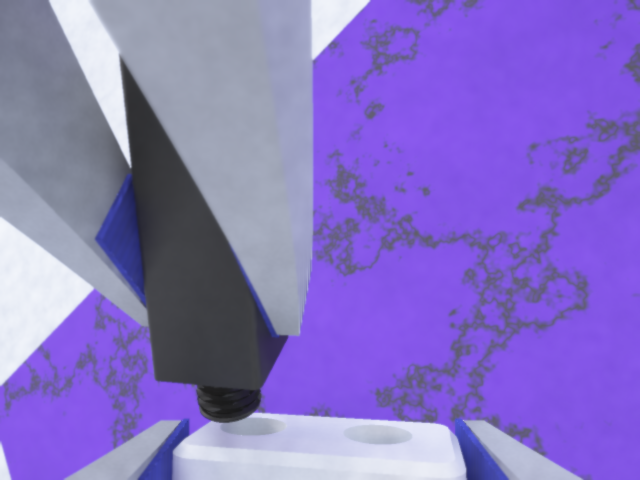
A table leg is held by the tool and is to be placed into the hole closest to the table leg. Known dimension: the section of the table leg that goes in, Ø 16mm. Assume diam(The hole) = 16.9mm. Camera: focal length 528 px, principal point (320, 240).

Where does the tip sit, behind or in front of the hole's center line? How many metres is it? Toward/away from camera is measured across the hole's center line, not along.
In front, 0.0007 m
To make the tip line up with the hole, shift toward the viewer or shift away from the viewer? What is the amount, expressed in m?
Away, 0.0007 m
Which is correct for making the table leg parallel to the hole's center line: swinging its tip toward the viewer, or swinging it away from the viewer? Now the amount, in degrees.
Toward, 22°
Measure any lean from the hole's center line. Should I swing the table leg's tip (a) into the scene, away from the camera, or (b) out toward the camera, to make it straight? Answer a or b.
b
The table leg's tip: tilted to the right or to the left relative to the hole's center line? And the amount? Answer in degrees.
Right, 5°
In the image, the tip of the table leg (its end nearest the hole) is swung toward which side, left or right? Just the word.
right
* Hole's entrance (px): (253, 426)
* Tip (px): (230, 404)
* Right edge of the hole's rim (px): (286, 425)
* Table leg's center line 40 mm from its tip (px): (216, 254)
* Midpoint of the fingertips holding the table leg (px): (229, 302)
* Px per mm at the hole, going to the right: 4.0
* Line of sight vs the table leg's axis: 56°
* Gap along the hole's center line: 0.0056 m
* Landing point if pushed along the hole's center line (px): (229, 427)
